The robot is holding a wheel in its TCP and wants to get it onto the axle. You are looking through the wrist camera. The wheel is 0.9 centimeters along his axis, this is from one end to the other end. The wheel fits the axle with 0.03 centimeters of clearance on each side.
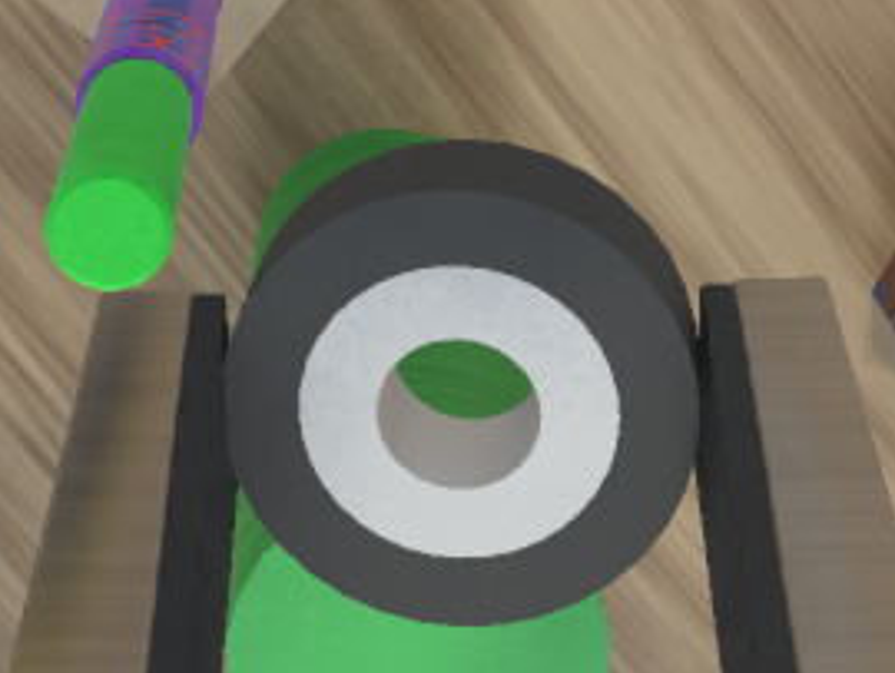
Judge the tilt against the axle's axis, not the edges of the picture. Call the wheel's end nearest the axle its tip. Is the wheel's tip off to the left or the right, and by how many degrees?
The right, 7°

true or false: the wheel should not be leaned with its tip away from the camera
false

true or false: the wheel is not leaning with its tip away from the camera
true

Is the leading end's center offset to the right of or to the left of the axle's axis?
right

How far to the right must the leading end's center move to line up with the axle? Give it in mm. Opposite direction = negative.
-23
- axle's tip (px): [108, 232]
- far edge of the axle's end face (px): [107, 284]
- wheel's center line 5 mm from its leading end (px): [463, 383]
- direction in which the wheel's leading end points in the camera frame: [0.09, -0.32, 0.94]
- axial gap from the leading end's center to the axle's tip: 22 mm
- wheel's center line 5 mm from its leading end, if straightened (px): [474, 378]
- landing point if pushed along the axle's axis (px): [451, 232]
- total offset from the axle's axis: 23 mm
